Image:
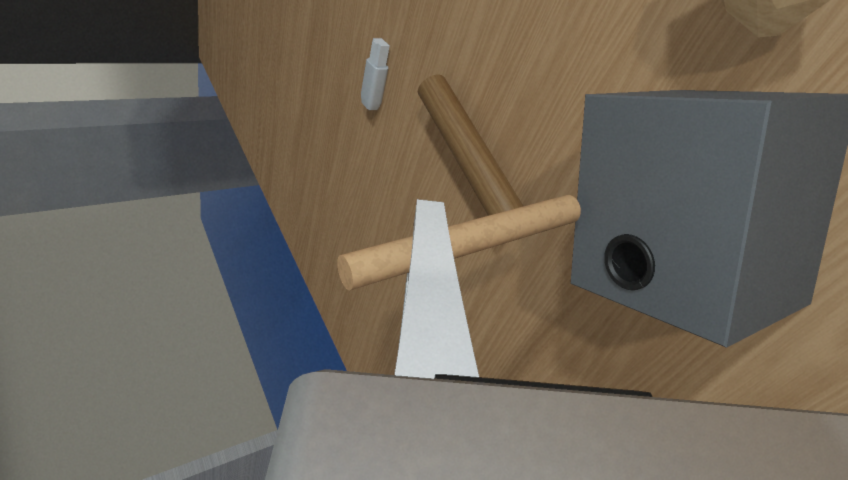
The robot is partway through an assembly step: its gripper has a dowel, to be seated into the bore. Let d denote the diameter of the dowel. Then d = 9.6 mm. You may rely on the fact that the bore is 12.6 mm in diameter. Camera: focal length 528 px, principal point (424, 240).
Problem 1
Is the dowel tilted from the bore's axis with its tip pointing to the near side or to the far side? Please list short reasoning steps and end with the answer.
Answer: Tip at (569, 208)
50 mm back along its center line: (447, 243)
If it were straight, that would be at (448, 234)
The difference has a component of 4.1 px to the far side
At about 1.93 px/mm, that's 4.1 / 1.93 = 2.1 mm
Its back end leans asin(2.1 / 50) = 2° that way, so its tip points to the near side
So: near side
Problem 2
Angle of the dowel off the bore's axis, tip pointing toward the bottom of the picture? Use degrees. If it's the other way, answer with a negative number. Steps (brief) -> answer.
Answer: Tip at (569, 208)
50 mm back along its center line: (447, 243)
If it were straight, that would be at (448, 234)
The difference has a component of 8.7 px toward the bottom of the picture
At about 3.45 px/mm, that's 8.7 / 3.45 = 2.5 mm
Its back end leans asin(2.5 / 50) = 3° that way, so its tip points toward the top of the picture
So: -3
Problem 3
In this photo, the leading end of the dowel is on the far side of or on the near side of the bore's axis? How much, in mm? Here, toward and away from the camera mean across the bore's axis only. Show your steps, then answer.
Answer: Tip at (569, 208), bore at (626, 262)
Gap along the axis ≈ 2.0 mm
Pushed straight in, it lands at (573, 208)
Its miss has a component of 36.4 px to the far side
Scale that way ≈ 2.44 px/mm
Offset = 36.4 / 2.44 = 14.9 mm
So: far side, 14.9 mm
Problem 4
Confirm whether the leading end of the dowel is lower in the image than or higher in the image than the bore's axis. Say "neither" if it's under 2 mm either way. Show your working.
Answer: Tip at (569, 208), bore at (626, 262)
Gap along the axis ≈ 2.0 mm
Pushed straight in, it lands at (573, 208)
Its miss has a component of 66.1 px toward the top of the picture
Scale that way ≈ 3.09 px/mm
Offset = 66.1 / 3.09 = 21.4 mm
So: higher
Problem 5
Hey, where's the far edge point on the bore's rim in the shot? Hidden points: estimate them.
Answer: (610, 265)
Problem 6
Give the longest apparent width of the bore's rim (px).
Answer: 41 px
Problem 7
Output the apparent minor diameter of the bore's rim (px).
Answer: 33 px
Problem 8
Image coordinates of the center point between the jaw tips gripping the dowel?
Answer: (424, 239)
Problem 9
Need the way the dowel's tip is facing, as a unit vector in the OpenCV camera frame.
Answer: [0.84, -0.23, 0.48]
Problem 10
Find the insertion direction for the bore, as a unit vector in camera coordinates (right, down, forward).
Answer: [0.84, -0.17, 0.52]
